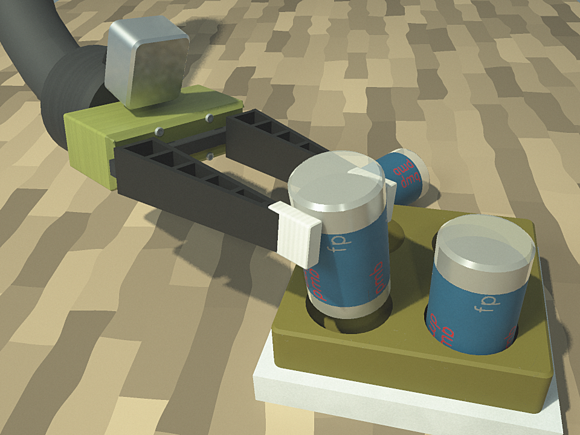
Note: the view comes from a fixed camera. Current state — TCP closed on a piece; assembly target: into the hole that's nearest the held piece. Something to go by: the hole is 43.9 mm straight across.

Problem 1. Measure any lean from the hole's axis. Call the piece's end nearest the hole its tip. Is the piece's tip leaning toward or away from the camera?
It's leaning away from the camera.
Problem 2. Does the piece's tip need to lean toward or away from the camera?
It needs to lean toward the camera.
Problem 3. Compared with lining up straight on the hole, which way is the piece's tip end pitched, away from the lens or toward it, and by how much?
Away from the lens, 6.8°
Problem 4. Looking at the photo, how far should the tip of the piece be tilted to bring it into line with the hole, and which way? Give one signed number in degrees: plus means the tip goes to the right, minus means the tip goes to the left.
-5.5°
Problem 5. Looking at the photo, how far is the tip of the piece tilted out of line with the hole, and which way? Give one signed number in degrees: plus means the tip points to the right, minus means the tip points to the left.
5.5°
